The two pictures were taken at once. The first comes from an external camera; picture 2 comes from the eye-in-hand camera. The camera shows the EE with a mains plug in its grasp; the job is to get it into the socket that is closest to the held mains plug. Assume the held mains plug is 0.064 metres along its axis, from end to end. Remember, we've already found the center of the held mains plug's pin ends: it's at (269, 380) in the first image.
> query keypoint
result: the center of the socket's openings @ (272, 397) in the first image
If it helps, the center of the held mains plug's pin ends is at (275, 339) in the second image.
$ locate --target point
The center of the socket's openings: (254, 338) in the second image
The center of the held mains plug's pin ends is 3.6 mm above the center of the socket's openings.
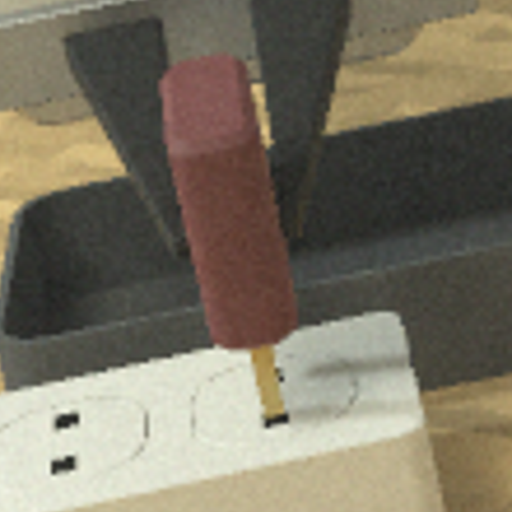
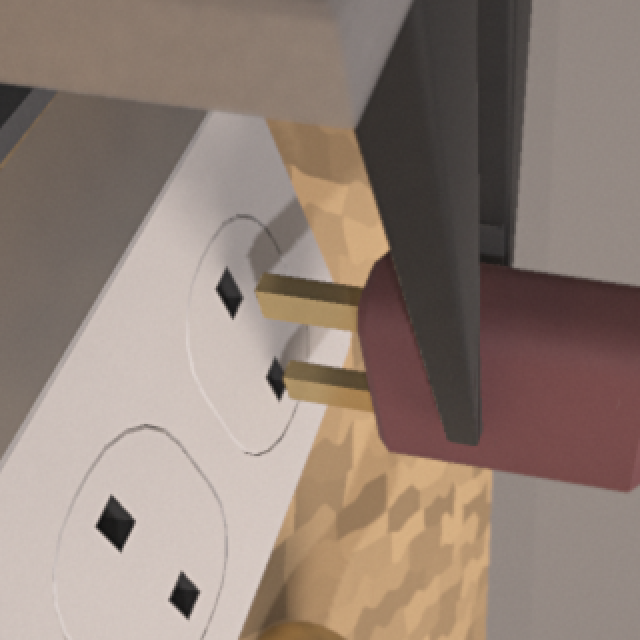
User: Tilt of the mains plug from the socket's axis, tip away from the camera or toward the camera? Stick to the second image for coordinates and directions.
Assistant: Toward

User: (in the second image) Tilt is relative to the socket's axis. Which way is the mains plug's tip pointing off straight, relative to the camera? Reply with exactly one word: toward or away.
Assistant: toward

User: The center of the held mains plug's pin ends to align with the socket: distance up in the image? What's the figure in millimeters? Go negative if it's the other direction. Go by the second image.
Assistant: -0.2

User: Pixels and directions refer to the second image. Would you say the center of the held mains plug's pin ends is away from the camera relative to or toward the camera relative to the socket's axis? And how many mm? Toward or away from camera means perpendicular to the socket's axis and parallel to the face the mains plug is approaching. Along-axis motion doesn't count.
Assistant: Away, 0.1 mm

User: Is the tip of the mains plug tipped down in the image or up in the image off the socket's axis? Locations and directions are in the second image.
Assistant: Up
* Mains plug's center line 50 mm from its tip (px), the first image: (219, 159)
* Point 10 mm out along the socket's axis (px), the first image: (262, 350)
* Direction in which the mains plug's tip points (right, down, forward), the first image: [0.17, 0.89, 0.42]
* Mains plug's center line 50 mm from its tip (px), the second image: (572, 386)
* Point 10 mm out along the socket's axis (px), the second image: (310, 342)
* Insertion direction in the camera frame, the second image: [-0.97, -0.08, 0.24]
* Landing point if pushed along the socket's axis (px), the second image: (255, 338)
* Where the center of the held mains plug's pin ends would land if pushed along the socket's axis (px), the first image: (273, 396)
